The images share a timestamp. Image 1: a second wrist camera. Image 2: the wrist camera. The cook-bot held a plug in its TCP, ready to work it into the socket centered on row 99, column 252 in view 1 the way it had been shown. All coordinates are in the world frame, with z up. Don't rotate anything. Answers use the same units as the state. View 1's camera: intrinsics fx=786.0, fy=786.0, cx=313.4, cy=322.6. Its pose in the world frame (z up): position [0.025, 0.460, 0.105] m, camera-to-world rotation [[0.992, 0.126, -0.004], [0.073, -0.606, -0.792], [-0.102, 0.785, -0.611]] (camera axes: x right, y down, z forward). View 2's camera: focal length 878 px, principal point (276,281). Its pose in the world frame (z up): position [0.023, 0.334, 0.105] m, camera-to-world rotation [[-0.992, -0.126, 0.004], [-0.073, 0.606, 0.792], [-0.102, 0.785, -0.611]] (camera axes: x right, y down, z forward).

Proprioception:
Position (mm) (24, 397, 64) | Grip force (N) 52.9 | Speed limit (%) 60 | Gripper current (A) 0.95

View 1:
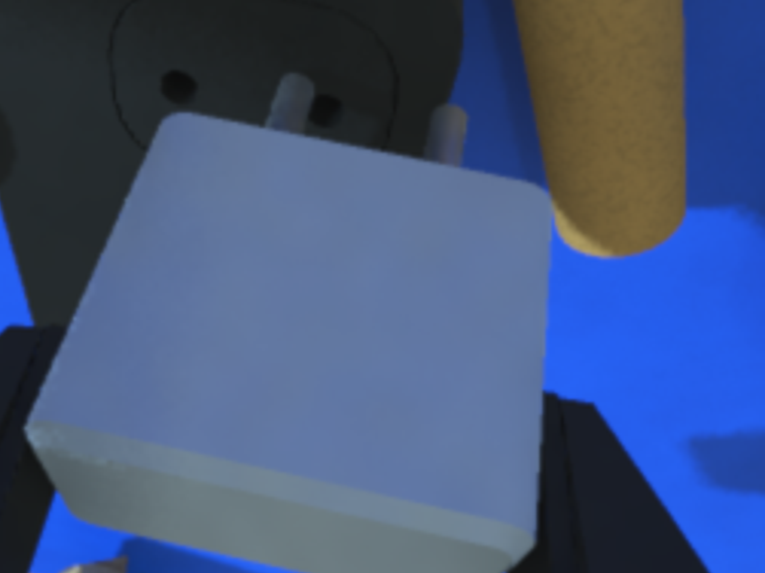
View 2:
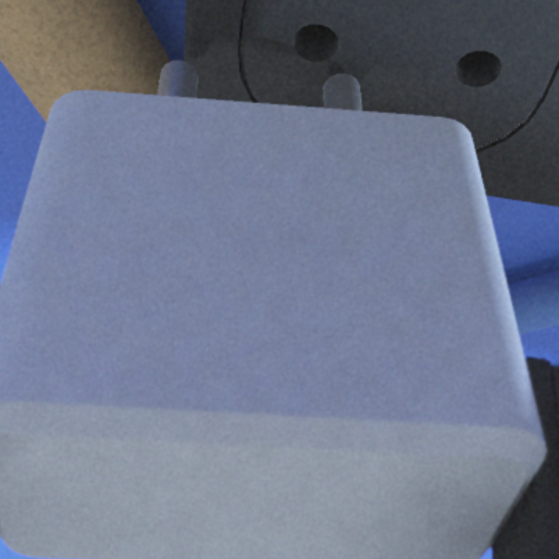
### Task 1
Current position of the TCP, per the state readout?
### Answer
(24, 397, 64)
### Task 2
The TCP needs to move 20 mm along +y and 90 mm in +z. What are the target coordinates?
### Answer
(24, 417, 154)
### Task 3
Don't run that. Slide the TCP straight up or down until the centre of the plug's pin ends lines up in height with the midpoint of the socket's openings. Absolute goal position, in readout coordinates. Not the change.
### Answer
(24, 397, 62)
